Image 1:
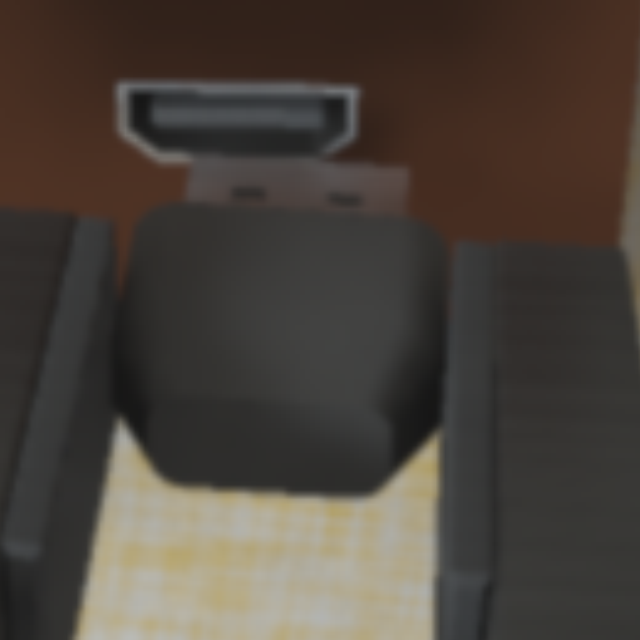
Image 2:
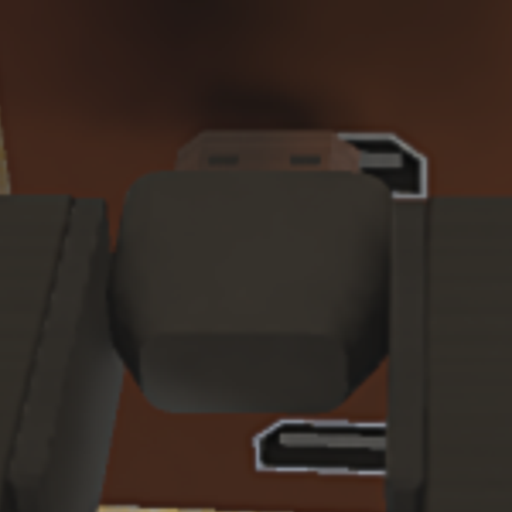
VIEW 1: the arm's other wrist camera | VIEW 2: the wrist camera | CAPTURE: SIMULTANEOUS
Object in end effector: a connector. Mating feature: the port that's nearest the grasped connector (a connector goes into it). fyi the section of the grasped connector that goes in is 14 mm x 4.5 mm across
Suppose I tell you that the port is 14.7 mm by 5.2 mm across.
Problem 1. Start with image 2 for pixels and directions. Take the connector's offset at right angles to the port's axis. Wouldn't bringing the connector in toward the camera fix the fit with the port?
No
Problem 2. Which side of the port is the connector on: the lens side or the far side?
the lens side
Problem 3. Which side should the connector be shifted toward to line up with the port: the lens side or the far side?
the far side
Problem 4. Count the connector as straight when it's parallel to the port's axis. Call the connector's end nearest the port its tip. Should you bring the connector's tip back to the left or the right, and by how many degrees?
The right, 3°
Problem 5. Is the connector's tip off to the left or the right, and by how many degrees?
The left, 3°
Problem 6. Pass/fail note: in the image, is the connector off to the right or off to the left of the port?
Off to the left
